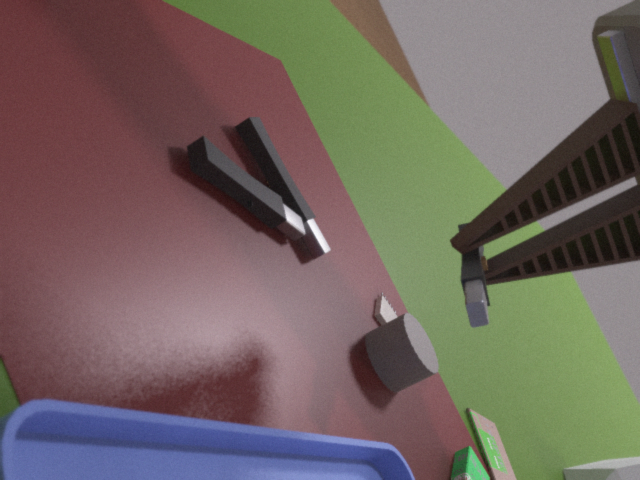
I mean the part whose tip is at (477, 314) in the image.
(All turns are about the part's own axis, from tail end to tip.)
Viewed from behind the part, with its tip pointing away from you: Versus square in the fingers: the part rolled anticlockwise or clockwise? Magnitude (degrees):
anticlockwise, 7.1°

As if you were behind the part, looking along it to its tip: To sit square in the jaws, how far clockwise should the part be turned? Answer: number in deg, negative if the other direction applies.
7.1

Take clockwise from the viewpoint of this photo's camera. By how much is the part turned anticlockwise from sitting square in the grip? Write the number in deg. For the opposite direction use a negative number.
-7.1
